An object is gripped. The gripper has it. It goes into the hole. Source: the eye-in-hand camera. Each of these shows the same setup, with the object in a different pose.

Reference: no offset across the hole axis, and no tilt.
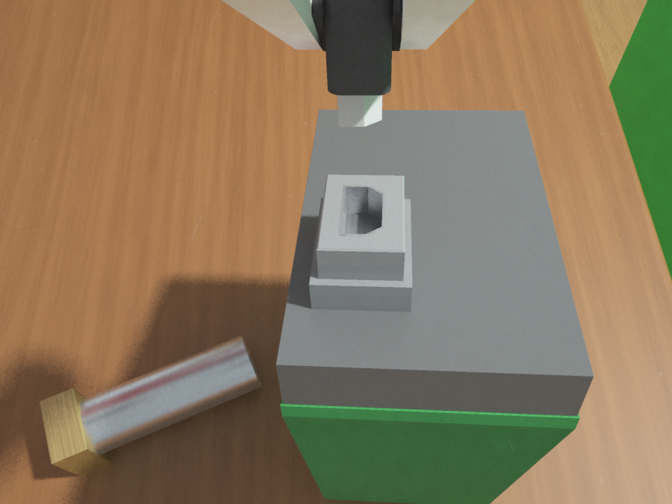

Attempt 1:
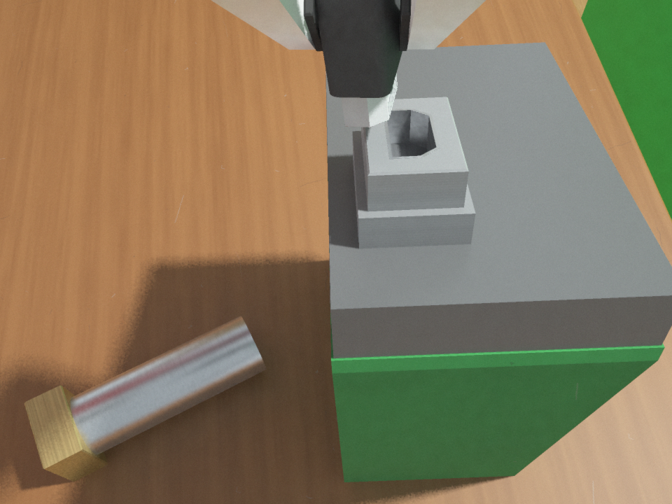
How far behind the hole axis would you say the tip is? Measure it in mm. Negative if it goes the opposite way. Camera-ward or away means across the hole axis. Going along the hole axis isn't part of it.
+2
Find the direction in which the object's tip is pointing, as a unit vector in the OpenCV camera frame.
[0.13, 0.68, 0.72]
